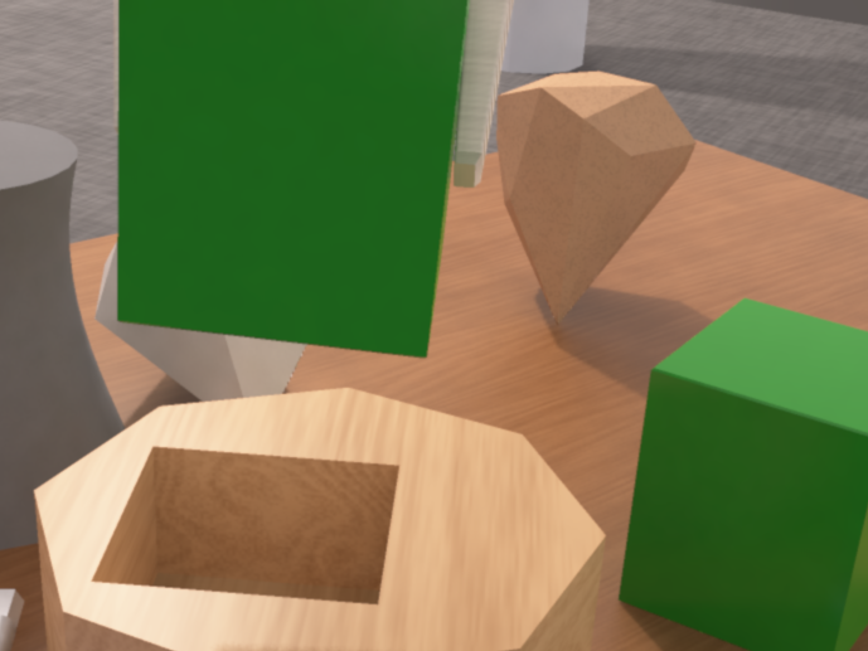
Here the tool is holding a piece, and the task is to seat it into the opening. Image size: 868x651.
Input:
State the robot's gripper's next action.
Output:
Swing the piece's upper end 3 degrees left, pivoting on its leading end. Move the piece 6.2 mm left. Then slide it straight in.
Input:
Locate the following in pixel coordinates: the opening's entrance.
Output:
(256, 519)
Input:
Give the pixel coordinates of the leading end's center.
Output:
(292, 284)
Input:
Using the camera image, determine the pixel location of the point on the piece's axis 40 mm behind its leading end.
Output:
(307, 52)
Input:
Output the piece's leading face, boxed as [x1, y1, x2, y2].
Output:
[117, 220, 442, 360]
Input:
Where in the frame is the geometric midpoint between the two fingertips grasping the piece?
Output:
(300, 163)
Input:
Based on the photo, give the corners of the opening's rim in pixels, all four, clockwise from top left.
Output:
(152, 446), (399, 465), (378, 604), (90, 581)
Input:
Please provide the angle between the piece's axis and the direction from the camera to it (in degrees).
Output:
68 degrees
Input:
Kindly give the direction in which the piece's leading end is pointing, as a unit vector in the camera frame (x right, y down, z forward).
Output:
[-0.10, 0.87, 0.48]
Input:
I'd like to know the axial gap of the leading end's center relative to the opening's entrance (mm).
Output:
47.4 mm
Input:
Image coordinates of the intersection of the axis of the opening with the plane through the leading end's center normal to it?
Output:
(256, 284)
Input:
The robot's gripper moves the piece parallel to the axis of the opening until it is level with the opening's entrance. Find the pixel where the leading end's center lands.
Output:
(289, 518)
